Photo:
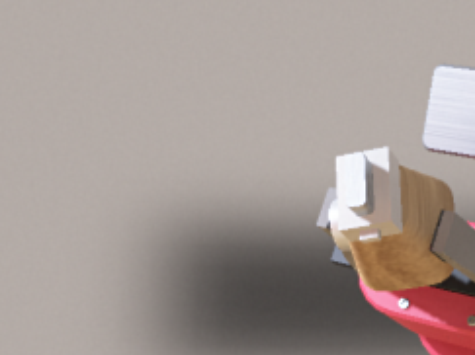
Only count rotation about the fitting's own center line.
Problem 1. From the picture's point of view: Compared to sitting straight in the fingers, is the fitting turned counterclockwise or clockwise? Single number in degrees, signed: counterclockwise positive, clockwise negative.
22.7

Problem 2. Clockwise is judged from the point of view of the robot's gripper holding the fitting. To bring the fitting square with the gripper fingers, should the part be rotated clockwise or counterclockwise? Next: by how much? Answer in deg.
Counterclockwise, 22.7°

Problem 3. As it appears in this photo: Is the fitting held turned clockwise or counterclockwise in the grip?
Counterclockwise

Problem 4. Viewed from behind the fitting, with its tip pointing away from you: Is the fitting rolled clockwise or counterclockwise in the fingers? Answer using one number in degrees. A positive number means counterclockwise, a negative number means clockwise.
-22.7

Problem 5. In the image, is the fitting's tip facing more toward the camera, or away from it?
Toward
